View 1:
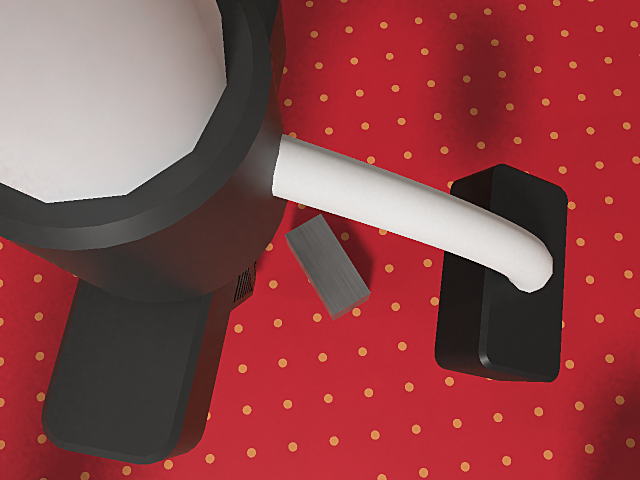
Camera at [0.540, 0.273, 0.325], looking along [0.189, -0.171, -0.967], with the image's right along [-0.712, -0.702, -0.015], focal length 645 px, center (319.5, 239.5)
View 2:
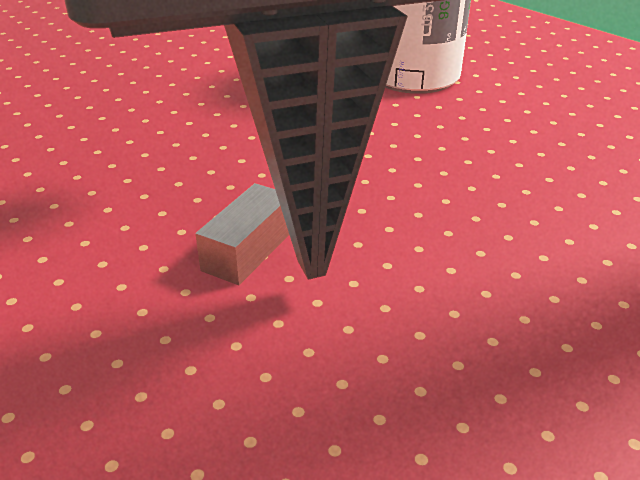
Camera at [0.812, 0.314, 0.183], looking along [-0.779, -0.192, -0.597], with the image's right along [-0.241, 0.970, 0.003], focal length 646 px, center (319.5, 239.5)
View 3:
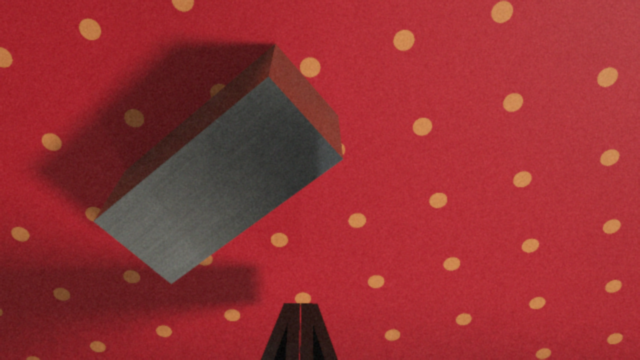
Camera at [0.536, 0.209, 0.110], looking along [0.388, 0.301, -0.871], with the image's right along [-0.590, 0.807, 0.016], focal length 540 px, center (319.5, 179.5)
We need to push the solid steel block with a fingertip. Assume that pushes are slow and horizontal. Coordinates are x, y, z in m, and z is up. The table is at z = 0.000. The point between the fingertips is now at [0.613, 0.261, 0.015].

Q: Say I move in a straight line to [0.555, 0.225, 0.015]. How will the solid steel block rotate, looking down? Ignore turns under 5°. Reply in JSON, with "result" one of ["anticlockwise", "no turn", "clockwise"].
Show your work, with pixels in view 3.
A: The push goes from [300, 323] to [320, 39].
In view 3, it goes mostly up.
The center of mass is at [222, 165]. Projected to the push's height, it's at [219, 175].
The push's line passes right of the center of mass.
Pushing up, right of the center of mass, turns it counterclockwise.
Answer: {"result": "anticlockwise"}

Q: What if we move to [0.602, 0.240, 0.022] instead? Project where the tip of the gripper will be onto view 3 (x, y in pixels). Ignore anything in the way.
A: [244, 272]
